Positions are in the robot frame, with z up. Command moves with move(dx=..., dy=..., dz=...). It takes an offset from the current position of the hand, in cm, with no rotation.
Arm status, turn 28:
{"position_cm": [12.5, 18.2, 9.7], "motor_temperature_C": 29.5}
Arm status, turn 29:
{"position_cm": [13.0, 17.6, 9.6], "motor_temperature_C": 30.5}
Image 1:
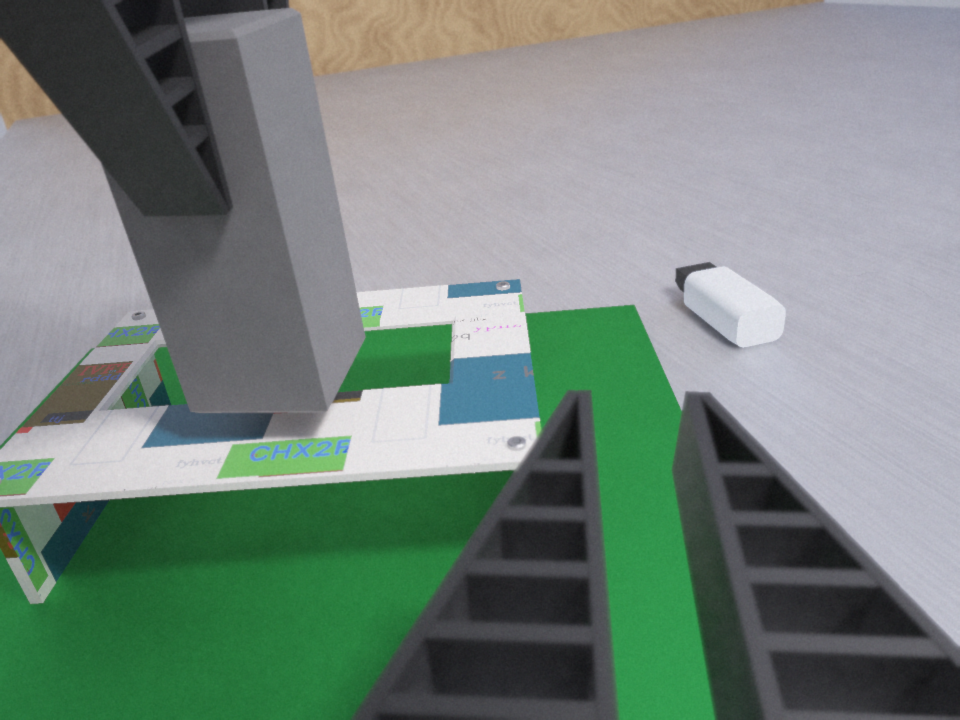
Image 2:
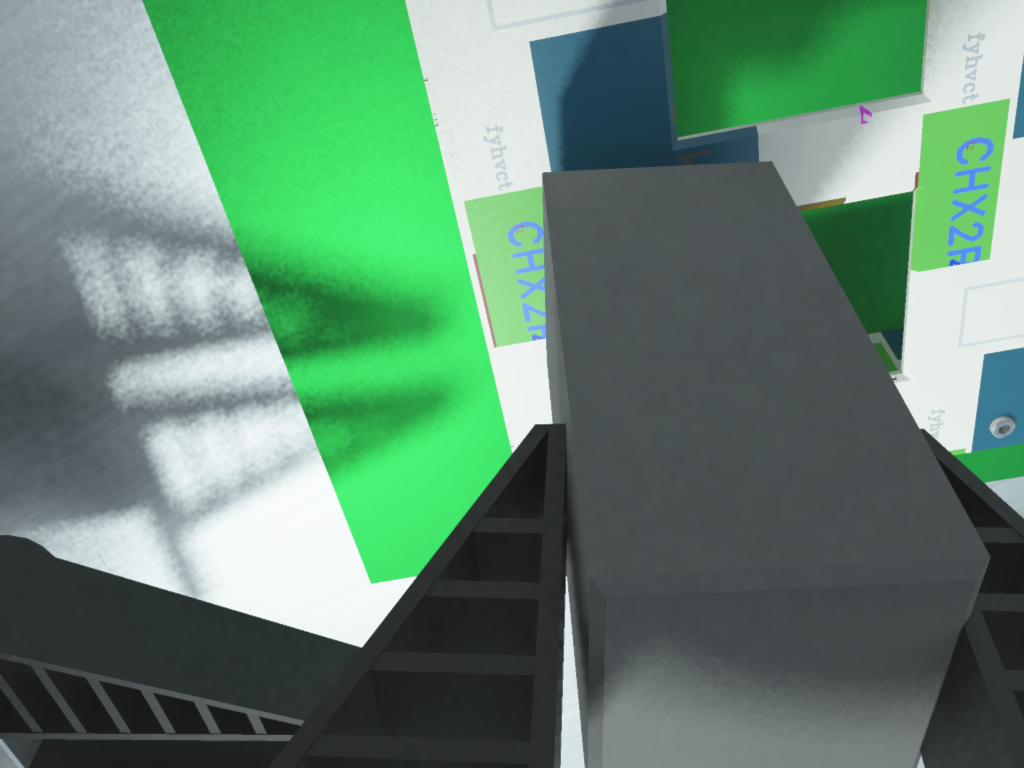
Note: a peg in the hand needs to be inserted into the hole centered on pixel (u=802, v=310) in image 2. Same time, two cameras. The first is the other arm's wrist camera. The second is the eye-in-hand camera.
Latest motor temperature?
30.5 C
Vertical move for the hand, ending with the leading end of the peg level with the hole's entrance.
move(dx=0.0, dy=0.0, dz=-0.9)
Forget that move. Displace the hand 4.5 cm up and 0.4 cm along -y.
move(dx=0.0, dy=-0.4, dz=4.5)
